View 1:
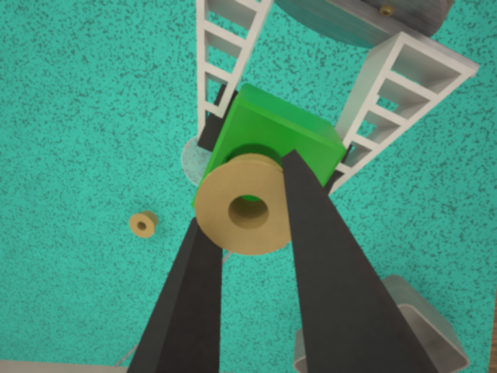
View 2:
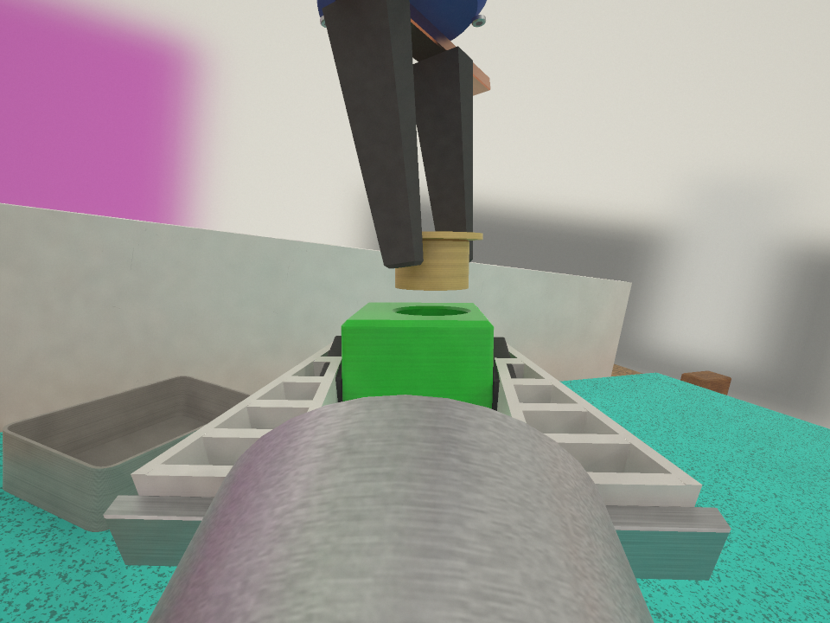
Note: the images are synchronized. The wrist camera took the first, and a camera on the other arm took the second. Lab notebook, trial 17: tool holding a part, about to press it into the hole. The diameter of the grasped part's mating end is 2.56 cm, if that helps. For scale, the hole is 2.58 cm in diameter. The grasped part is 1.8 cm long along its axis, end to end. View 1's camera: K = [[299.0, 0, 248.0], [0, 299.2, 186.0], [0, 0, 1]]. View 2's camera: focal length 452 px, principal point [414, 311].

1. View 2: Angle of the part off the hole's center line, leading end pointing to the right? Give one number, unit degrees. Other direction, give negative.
0
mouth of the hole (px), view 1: [254, 176]
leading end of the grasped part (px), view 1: [252, 185]
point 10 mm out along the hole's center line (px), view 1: [252, 188]
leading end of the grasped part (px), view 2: [431, 287]
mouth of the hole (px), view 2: [431, 310]
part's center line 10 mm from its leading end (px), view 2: [431, 258]
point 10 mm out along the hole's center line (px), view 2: [431, 281]
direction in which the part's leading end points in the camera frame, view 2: [-0.01, 0.99, 0.13]
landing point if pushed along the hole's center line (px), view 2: [431, 310]
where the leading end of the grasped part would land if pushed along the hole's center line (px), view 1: [254, 176]
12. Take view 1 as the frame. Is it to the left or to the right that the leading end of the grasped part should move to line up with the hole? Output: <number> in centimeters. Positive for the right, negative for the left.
0.0
